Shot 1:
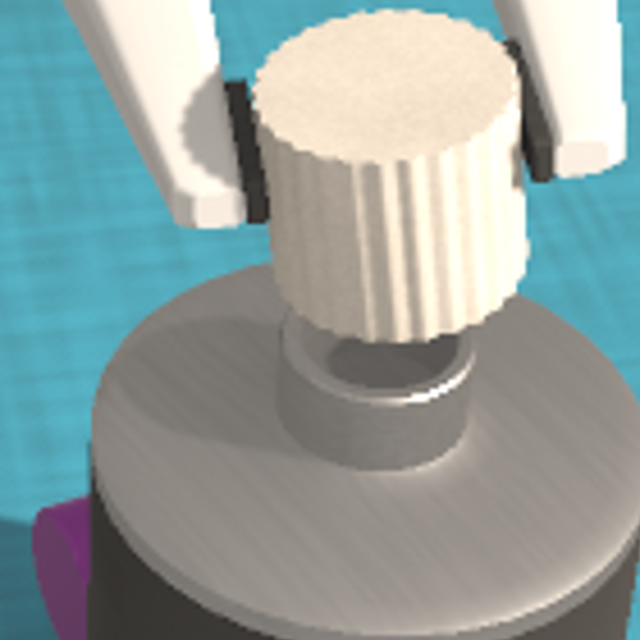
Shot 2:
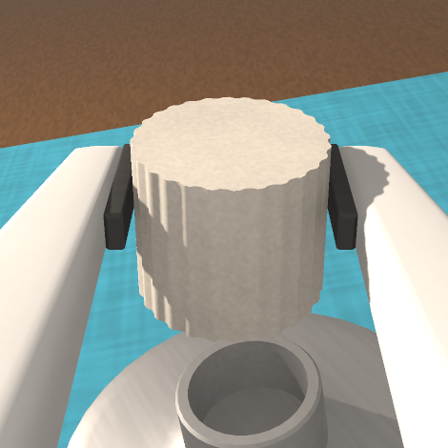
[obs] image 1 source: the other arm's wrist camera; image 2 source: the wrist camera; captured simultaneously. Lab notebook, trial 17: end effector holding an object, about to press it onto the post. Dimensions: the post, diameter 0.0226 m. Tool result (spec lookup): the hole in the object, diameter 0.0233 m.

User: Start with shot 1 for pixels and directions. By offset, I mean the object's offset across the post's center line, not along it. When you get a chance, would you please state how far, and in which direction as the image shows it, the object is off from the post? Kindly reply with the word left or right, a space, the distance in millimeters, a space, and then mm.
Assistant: right 1.6 mm
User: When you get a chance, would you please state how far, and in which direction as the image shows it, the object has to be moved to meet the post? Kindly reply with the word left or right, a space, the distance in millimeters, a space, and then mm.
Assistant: left 1.6 mm
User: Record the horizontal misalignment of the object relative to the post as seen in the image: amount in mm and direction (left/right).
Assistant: 1.6 mm right
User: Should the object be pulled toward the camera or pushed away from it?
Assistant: pushed
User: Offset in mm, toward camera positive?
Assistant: 5.6 mm
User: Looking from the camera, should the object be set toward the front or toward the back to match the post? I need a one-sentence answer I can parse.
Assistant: It should be set toward the back.
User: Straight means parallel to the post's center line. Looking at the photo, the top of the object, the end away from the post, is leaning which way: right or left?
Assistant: left
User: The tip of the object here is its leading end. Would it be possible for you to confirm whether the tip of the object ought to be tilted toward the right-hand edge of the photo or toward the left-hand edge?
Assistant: It ought to be tilted toward the left-hand edge.
